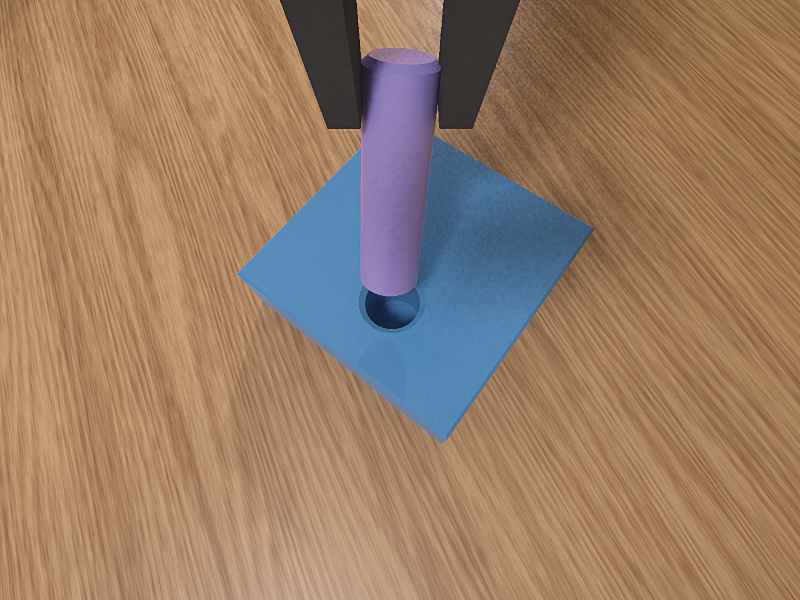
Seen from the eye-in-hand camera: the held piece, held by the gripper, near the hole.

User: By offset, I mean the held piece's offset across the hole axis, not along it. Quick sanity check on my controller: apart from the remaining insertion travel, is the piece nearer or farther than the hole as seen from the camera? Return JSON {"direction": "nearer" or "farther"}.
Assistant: {"direction": "farther"}
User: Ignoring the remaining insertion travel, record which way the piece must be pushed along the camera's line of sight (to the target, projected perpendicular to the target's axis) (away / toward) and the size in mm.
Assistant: Toward, 1 mm
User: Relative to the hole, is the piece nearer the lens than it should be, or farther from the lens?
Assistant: Farther
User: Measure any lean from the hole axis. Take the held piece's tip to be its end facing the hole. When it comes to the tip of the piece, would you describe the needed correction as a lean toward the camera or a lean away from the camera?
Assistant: Away
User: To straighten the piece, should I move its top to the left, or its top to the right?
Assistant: Top to the left
